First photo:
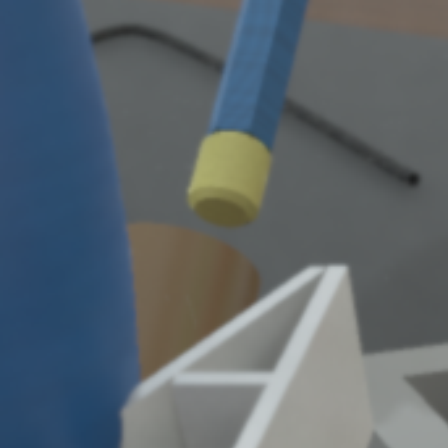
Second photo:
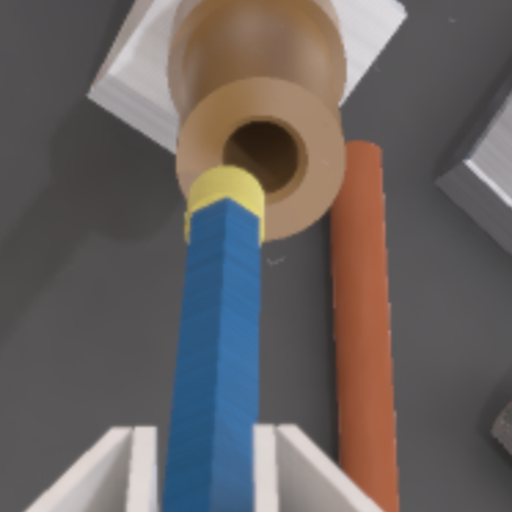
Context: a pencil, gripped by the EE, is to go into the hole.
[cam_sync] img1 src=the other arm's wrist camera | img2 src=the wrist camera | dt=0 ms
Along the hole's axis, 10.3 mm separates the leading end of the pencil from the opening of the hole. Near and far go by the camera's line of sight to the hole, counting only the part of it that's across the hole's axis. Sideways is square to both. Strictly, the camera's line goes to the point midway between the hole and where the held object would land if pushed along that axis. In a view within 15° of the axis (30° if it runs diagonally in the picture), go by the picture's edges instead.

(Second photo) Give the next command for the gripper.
Move the pencil 4.1 mm to the right and 0.8 mm nearer to the camera. Then guide it straight in.
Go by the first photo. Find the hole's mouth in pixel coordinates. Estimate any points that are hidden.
[176, 268]
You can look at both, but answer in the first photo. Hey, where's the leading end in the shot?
[221, 212]
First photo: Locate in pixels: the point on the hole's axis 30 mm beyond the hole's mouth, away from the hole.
[223, 71]
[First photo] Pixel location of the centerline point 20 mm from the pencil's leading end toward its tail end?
[253, 86]
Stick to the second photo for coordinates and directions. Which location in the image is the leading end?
[226, 199]
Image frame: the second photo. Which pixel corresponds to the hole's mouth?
[260, 161]
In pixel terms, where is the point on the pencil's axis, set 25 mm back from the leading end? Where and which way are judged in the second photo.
[221, 288]
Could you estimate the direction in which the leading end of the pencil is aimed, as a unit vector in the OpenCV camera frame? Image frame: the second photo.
[0.03, -0.52, 0.85]
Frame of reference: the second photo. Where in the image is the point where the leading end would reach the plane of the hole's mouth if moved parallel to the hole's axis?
[226, 168]
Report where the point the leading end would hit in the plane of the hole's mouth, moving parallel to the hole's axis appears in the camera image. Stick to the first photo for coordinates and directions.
[205, 282]
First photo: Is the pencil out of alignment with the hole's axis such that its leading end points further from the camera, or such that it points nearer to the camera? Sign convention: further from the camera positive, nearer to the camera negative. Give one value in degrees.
-0.3
